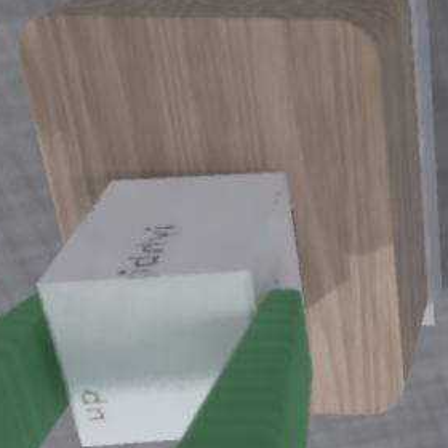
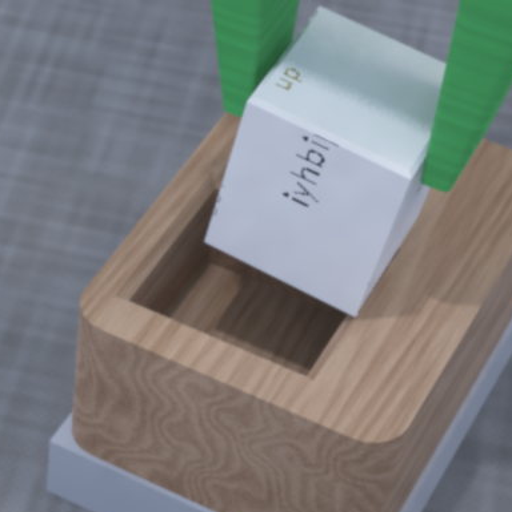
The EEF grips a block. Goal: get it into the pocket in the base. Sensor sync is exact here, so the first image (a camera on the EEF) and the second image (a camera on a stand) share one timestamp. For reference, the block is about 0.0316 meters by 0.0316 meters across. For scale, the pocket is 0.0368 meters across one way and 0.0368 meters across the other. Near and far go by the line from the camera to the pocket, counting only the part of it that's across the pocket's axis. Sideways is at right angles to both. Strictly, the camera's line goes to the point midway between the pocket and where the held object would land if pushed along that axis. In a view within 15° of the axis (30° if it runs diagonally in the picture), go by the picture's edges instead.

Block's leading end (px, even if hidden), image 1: (214, 247)
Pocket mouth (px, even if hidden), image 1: (203, 296)
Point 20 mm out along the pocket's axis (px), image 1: (166, 354)
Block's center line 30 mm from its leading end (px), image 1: (175, 333)
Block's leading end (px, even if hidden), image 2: (311, 232)
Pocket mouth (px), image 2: (260, 270)
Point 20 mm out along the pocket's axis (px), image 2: (272, 193)
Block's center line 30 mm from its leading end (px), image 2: (351, 121)
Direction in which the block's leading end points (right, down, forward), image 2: [-0.12, 0.64, 0.76]
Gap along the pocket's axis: 2 mm
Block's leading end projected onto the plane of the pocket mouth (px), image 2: (310, 239)
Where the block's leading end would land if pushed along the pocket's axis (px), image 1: (217, 242)
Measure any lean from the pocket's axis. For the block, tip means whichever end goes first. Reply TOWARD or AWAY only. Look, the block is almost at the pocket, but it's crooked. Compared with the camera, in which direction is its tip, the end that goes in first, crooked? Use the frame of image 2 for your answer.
AWAY
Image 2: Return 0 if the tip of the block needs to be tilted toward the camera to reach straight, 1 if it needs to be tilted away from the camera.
0
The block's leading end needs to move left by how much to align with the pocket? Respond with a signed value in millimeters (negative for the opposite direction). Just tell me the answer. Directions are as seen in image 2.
8
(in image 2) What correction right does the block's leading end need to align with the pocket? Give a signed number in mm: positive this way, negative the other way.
-8
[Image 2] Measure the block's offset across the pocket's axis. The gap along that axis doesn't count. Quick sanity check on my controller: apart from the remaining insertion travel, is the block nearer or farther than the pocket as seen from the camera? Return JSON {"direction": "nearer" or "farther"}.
{"direction": "farther"}
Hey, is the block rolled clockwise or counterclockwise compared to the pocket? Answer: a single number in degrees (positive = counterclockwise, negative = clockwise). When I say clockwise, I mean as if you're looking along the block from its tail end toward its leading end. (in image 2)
1
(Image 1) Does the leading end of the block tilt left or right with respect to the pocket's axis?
Left
